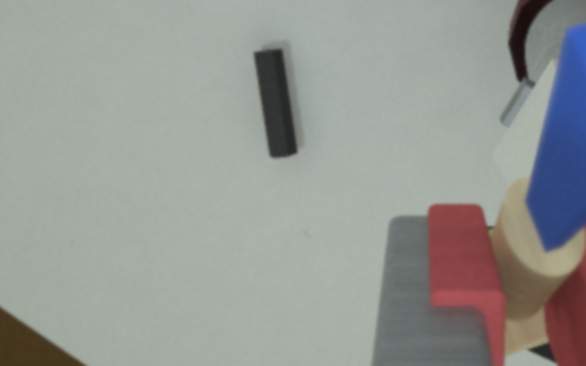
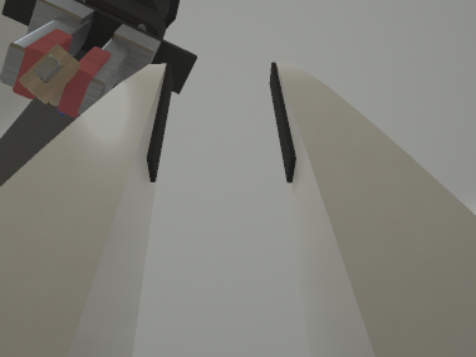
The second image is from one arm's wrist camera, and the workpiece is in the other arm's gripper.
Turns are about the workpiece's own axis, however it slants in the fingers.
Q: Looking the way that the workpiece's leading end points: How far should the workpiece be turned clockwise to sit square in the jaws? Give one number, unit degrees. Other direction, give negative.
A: 17.6
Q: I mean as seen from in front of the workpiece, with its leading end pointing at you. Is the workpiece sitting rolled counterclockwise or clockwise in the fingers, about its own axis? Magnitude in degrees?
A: 17.6° clockwise
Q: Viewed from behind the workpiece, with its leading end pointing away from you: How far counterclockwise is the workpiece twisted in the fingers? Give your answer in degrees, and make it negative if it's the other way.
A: 17.6
